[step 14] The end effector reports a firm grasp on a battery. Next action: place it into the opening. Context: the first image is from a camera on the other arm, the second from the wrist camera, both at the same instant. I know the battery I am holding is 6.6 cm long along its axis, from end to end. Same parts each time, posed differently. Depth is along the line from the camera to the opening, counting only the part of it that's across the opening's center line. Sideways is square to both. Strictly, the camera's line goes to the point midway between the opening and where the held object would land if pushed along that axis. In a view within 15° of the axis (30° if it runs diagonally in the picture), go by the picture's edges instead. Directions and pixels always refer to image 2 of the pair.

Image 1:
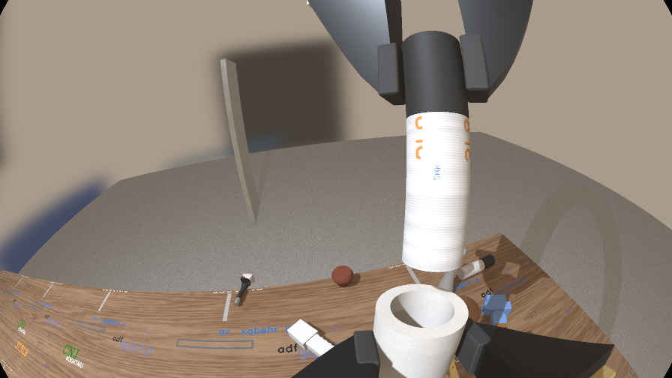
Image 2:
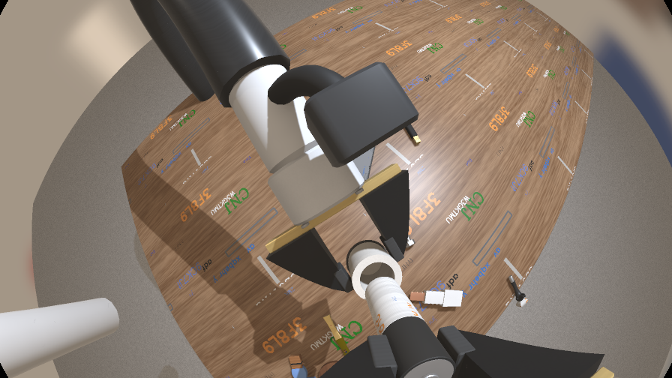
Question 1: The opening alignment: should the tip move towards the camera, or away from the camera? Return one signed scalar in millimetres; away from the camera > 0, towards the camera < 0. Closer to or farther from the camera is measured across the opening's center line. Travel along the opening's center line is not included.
-2.0
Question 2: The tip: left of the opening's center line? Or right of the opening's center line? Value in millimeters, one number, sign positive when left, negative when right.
1.1
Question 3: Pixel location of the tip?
(382, 292)
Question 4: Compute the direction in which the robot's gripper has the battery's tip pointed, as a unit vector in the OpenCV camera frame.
[-0.03, -0.01, 1.00]

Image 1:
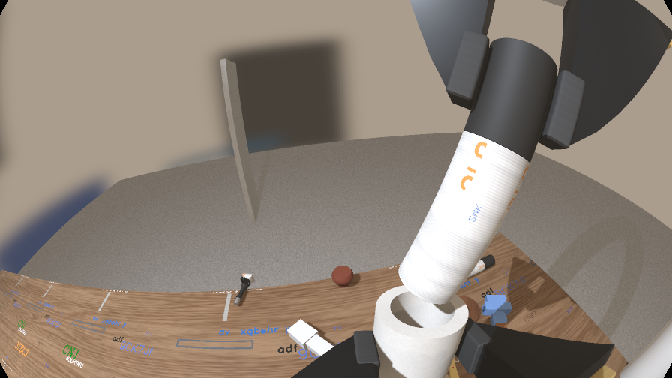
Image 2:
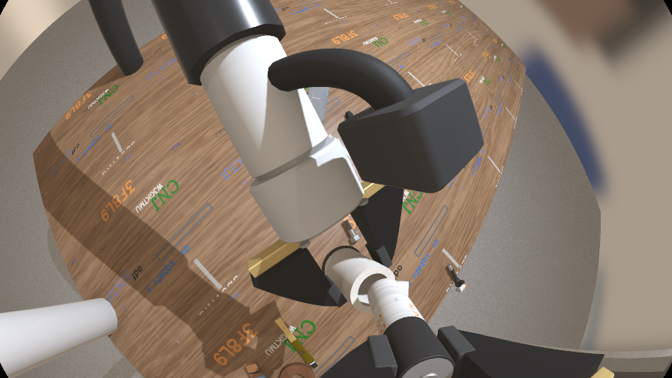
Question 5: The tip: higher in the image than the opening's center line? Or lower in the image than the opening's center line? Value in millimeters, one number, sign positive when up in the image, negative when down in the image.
1.6
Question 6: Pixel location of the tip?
(384, 294)
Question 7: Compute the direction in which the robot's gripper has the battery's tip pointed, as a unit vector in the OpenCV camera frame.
[0.00, 0.02, 1.00]
